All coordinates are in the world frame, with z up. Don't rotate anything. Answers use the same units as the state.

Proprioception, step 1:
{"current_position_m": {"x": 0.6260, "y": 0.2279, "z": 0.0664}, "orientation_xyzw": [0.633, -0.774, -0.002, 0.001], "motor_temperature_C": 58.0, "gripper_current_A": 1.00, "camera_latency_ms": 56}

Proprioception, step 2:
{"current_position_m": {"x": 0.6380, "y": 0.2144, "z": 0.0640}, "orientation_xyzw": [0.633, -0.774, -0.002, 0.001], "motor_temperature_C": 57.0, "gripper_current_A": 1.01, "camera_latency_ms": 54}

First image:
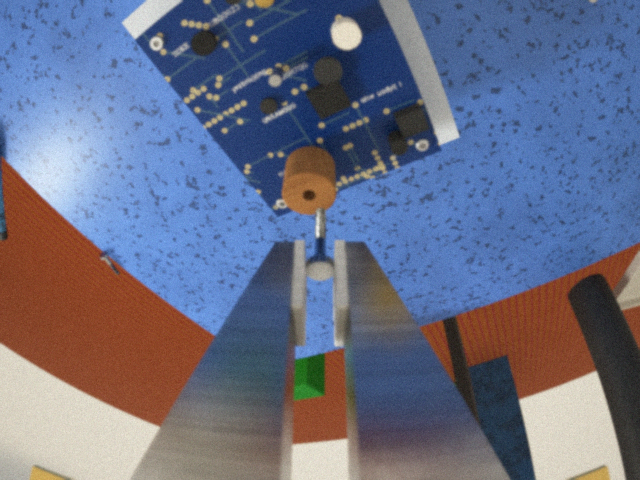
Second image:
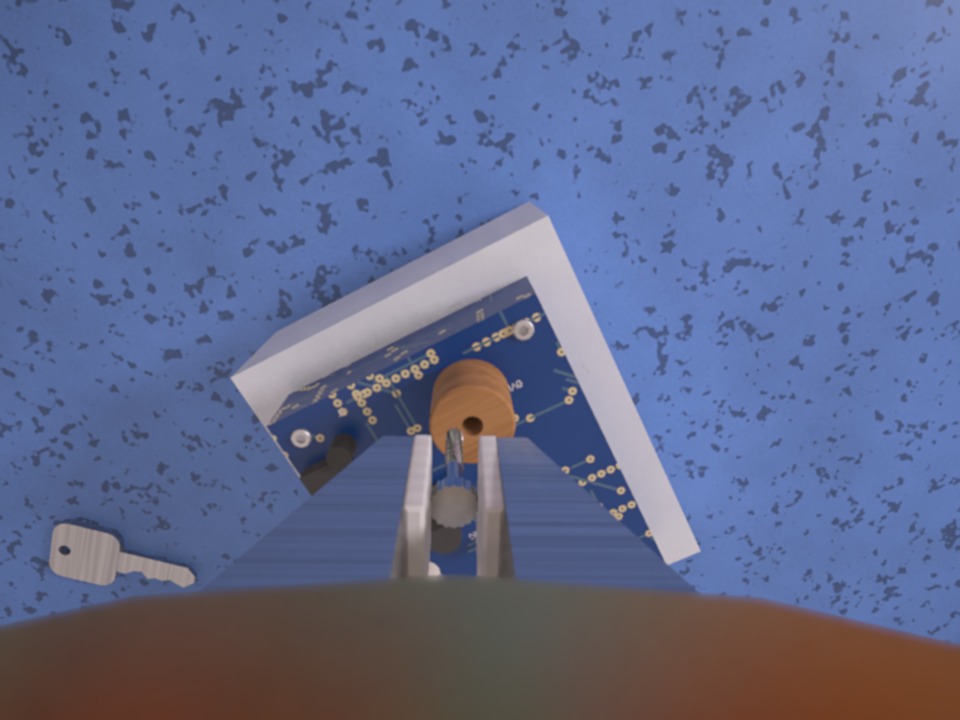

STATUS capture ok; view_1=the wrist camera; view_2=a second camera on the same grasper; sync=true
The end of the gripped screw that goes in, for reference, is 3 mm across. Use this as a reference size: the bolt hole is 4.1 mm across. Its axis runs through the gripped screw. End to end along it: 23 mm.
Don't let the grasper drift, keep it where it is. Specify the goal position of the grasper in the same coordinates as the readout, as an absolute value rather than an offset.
{"x": 0.6380, "y": 0.2144, "z": 0.0640}

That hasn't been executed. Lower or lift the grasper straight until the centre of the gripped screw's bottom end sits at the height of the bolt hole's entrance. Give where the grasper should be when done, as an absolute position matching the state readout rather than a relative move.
{"x": 0.6380, "y": 0.2144, "z": 0.0579}

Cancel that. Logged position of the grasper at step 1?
{"x": 0.6260, "y": 0.2279, "z": 0.0664}
